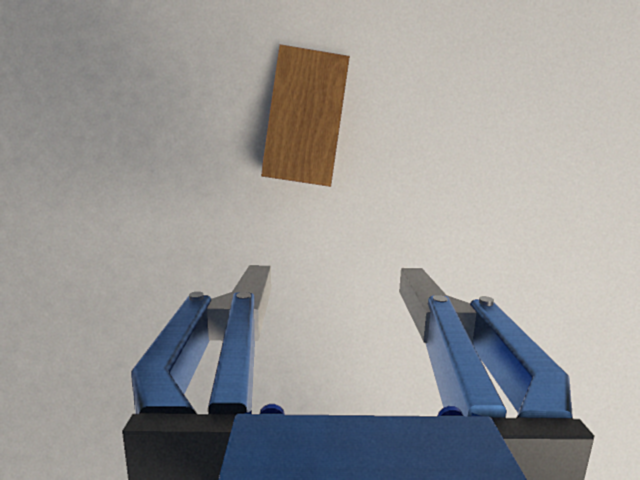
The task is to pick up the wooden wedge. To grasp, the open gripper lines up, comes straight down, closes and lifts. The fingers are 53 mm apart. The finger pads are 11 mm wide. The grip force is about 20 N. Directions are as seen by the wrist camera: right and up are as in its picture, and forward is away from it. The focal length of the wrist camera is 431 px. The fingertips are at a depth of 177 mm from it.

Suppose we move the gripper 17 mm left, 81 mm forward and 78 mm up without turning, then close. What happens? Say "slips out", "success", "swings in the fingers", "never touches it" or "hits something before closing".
success

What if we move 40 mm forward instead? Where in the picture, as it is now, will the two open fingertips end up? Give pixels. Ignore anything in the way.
(279, 271) and (384, 273)

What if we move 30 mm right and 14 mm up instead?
(344, 243) and (472, 245)
